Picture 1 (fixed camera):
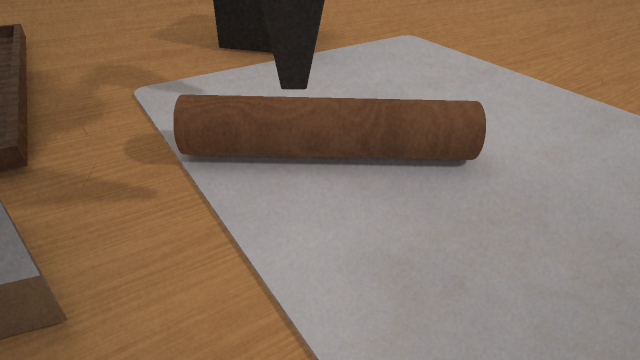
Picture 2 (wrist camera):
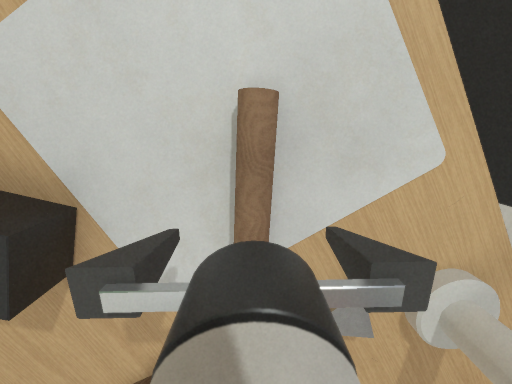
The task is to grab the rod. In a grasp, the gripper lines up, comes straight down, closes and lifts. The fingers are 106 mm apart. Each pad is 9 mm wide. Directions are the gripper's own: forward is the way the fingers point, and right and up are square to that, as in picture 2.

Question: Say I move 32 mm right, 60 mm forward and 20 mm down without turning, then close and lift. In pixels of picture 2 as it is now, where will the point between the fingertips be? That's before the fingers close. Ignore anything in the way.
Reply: (284, 225)

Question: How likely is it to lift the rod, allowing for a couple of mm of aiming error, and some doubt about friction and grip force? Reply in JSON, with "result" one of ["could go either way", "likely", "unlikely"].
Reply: {"result": "likely"}
